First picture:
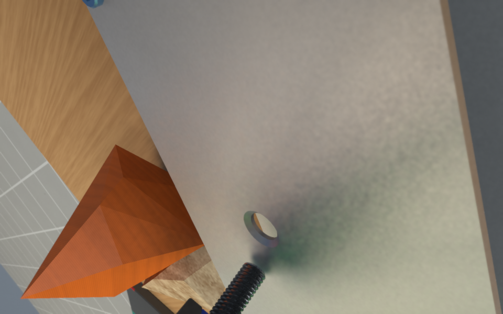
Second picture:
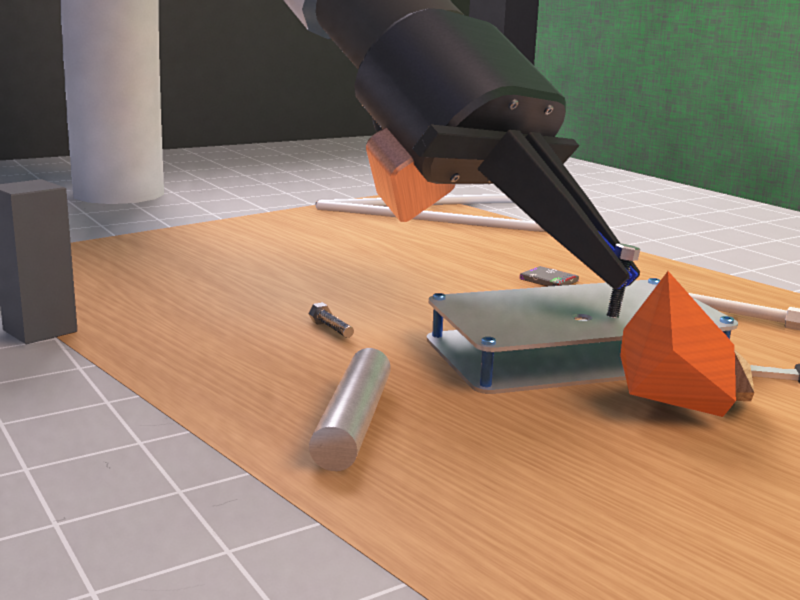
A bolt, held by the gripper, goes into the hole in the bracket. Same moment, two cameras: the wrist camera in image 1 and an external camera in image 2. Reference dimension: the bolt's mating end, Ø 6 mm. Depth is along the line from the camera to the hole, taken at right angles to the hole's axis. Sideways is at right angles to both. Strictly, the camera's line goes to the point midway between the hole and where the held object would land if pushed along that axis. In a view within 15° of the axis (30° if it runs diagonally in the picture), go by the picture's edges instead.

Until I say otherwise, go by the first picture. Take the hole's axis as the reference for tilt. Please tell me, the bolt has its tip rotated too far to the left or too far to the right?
Too far to the left.

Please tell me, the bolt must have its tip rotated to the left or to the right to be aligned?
To the right.

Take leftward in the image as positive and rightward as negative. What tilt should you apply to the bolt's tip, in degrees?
-8°

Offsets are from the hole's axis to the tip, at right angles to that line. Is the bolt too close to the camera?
No.

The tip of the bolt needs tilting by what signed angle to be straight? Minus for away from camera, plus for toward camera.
-4°

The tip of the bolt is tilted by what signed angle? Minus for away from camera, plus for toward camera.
+4°
